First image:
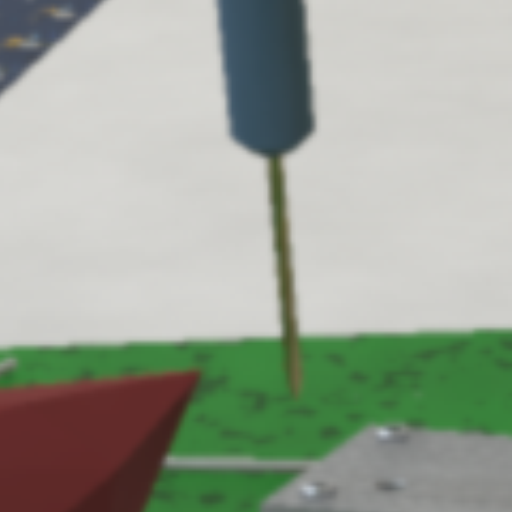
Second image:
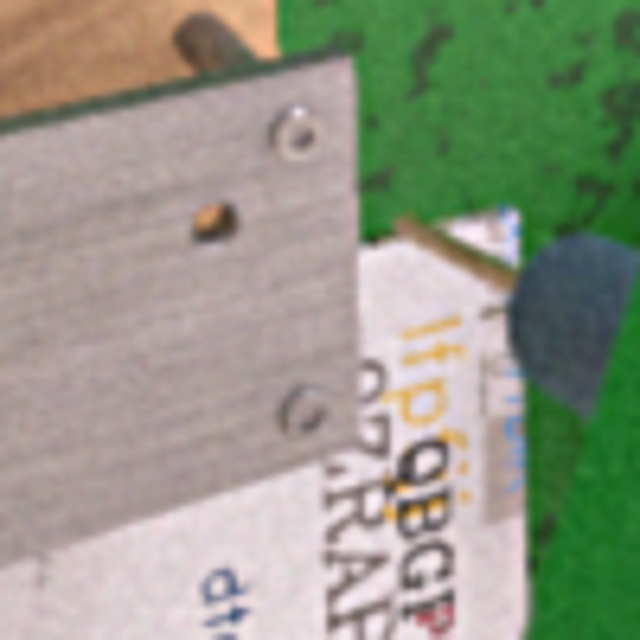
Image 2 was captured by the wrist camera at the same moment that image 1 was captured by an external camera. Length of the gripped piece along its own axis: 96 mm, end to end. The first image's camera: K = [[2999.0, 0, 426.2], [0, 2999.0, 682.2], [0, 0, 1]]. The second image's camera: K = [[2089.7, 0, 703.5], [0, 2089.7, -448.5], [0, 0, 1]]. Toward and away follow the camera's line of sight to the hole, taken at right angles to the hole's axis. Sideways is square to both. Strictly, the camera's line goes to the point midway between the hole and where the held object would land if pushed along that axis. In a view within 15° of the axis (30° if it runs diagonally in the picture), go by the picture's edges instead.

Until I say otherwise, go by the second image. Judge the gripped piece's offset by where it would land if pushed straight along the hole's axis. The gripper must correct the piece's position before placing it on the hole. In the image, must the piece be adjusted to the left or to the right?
To the left
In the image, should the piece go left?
Yes
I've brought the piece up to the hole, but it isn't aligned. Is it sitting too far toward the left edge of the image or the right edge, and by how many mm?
The right edge, 10.7 mm
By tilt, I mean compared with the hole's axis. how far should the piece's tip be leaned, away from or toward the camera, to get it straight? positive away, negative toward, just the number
-14.8°
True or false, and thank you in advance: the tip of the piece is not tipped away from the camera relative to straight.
False
